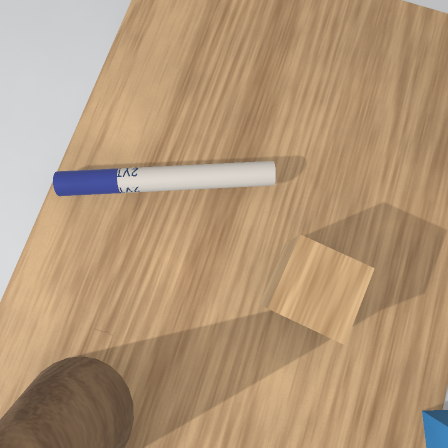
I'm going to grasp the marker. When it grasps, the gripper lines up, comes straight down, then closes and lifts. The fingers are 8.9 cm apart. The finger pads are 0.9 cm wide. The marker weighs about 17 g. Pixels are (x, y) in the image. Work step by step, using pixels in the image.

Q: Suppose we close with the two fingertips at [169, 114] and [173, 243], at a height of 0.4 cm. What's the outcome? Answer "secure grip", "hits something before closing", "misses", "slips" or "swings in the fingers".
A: Way in: clear.
The fingers overlap it by 1.2 cm from their tips.
Width at the pads: 1.5 cm
Once gripped, the pads press on it head-on.
Weight: about 17 g
Center of mass: [166, 178], 0.3 cm horizontally from the middle of where it's gripped
The pads can hold that.
Answer: secure grip
